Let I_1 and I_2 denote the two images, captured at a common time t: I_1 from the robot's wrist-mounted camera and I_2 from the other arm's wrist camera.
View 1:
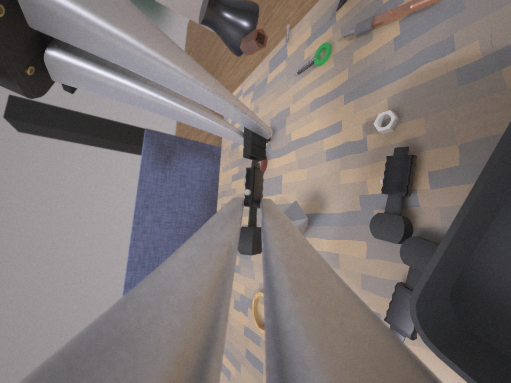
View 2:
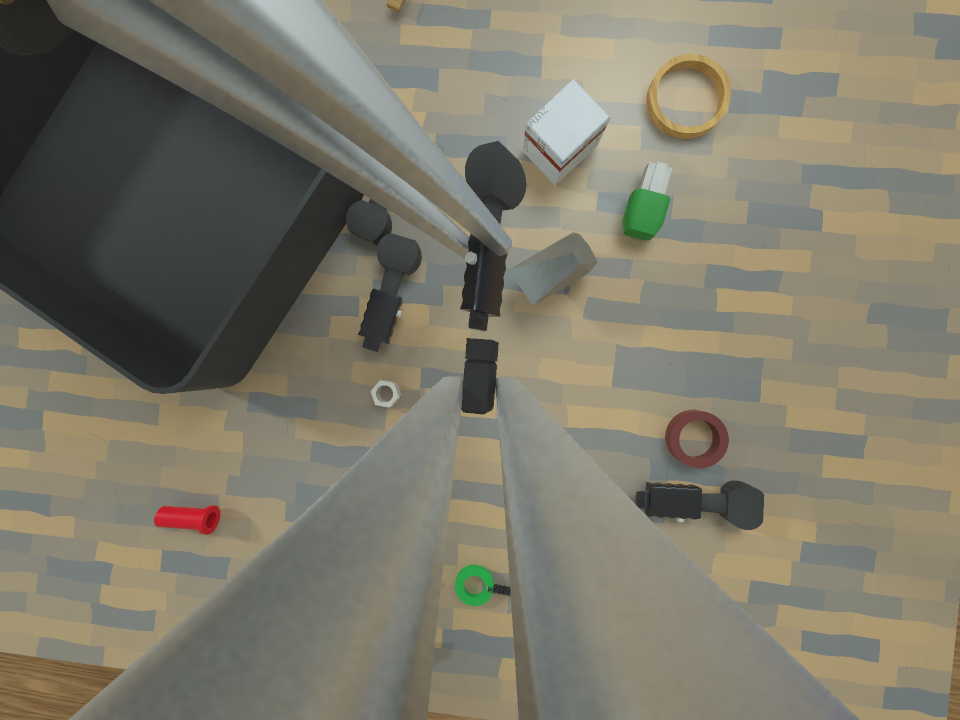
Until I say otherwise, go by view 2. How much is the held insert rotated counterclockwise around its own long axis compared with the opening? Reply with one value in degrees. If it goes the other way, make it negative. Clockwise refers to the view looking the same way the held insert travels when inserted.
-22.6

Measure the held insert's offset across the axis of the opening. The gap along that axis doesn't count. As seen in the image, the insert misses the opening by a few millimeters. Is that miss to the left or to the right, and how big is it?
To the left, 2 mm

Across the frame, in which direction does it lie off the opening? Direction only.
left

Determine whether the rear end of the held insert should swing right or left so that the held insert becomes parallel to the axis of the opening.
left

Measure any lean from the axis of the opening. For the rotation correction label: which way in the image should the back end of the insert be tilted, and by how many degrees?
Left, 2.0°
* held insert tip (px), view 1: [255, 162]
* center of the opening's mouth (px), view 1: [254, 158]
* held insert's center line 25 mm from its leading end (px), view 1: [253, 199]
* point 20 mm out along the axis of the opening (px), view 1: [253, 187]
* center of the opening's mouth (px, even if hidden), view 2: [483, 340]
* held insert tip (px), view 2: [478, 329]
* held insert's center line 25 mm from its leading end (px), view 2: [487, 255]
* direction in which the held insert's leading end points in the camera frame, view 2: [-0.12, 0.99, 0.00]
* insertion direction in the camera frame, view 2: [-0.08, 1.00, -0.01]
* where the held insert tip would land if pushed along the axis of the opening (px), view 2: [477, 340]
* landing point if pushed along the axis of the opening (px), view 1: [255, 157]

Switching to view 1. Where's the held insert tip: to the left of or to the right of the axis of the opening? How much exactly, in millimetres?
1 mm right

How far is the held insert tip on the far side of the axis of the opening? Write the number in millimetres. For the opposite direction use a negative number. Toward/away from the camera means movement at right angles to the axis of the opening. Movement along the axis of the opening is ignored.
-2
